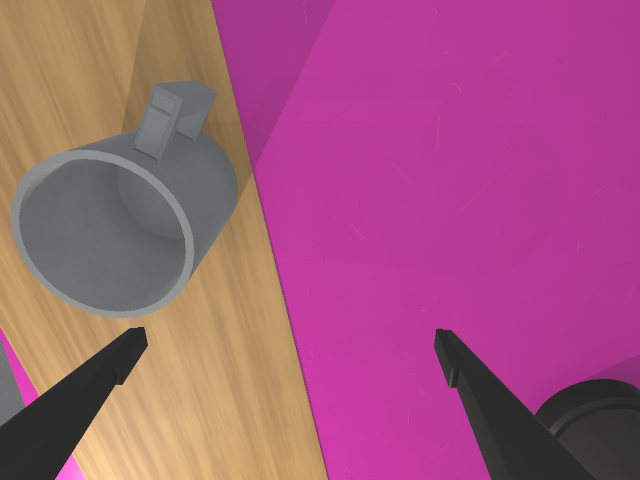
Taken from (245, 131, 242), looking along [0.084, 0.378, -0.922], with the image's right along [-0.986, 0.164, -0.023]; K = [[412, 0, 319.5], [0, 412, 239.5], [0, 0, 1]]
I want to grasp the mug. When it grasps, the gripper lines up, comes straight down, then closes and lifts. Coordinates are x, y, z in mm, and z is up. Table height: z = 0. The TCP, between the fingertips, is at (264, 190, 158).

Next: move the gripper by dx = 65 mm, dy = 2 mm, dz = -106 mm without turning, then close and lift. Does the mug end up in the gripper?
Yes

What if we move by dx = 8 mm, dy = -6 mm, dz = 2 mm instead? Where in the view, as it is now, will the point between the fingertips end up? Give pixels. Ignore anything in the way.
(251, 326)

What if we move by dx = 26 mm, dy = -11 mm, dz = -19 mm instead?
(197, 276)

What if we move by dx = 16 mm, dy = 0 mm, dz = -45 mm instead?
(256, 264)

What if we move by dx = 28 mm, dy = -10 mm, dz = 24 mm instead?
(122, 387)

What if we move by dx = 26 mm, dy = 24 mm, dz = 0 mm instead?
(212, 421)

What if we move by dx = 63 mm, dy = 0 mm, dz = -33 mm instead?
(113, 300)

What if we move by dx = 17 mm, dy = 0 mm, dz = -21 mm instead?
(239, 301)

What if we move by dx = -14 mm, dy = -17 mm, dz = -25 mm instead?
(335, 227)
